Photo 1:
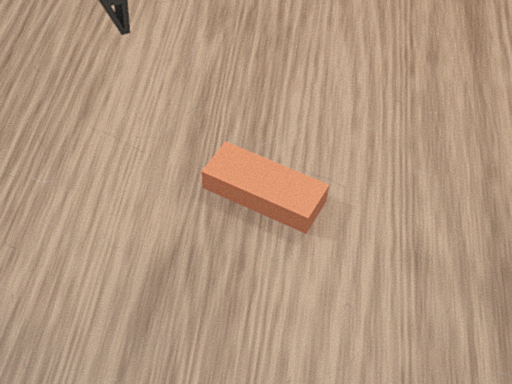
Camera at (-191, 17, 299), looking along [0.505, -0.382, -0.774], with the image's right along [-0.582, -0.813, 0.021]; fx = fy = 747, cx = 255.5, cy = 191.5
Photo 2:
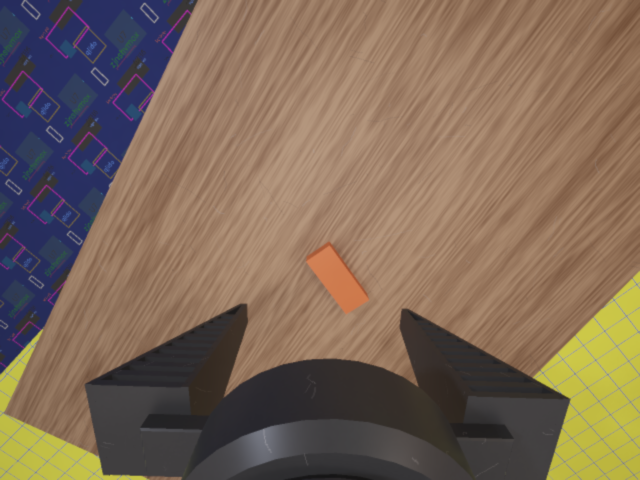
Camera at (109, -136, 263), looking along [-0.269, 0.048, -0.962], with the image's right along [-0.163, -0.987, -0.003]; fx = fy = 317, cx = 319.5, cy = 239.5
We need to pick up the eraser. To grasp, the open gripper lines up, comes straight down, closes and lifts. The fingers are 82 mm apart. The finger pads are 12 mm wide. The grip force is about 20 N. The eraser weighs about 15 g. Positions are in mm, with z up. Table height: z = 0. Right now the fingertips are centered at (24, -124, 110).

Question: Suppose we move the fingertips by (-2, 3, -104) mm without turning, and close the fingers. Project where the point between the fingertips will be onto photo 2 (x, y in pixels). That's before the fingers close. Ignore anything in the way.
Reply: (319, 256)

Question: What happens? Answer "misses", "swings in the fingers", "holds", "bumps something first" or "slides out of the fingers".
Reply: holds

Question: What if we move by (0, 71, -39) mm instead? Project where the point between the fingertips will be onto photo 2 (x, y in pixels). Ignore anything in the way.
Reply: (218, 301)

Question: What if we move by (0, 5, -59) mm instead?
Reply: (316, 275)
